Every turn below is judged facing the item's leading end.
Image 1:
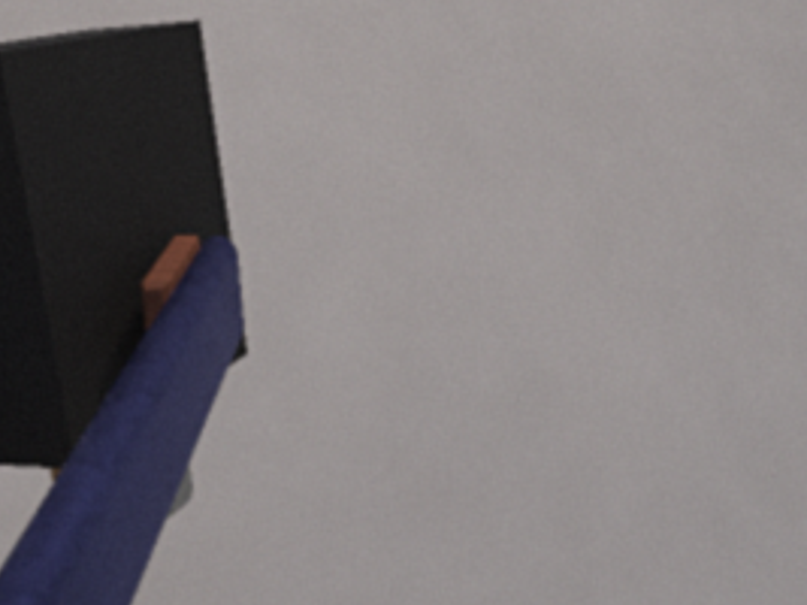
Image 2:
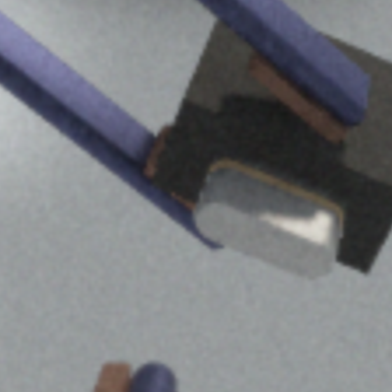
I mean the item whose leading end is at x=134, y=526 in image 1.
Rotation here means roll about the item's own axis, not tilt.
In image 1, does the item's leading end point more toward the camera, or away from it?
away

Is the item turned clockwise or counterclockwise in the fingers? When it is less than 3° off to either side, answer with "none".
counterclockwise

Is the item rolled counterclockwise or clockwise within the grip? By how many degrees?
counterclockwise, 20°
